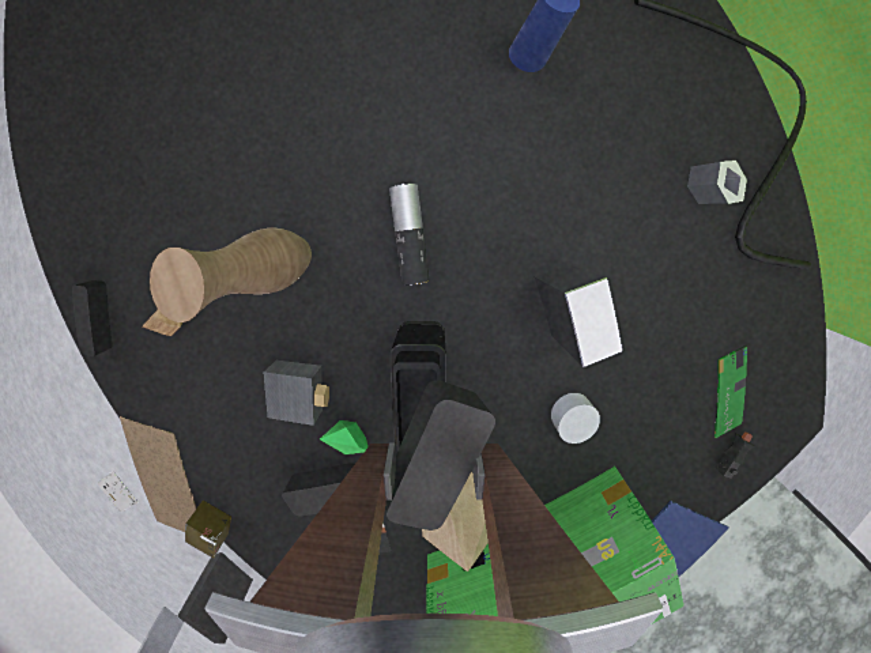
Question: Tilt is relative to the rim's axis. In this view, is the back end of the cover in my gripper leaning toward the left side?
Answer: No
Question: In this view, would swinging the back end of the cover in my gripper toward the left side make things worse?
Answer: No
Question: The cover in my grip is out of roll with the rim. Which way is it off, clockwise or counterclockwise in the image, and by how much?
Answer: Clockwise, by 23°.
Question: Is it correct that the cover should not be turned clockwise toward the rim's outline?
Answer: Yes
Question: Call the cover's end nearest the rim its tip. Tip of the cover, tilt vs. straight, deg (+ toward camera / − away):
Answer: -6°
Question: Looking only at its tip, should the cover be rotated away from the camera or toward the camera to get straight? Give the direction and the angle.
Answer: Toward the camera, 6°
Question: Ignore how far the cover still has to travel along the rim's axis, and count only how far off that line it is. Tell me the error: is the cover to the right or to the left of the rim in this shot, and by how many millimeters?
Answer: To the right, 6.0 millimeters
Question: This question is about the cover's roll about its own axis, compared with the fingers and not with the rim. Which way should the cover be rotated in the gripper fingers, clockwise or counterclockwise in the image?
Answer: Counterclockwise
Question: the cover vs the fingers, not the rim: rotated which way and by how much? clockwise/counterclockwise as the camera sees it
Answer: clockwise, 23°
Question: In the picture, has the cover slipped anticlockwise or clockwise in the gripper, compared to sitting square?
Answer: clockwise
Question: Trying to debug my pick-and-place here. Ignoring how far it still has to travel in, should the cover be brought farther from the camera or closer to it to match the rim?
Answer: Closer
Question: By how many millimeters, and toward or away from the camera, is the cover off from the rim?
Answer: 3.7 mm away from the camera.
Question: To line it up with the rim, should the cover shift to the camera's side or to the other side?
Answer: the camera's side
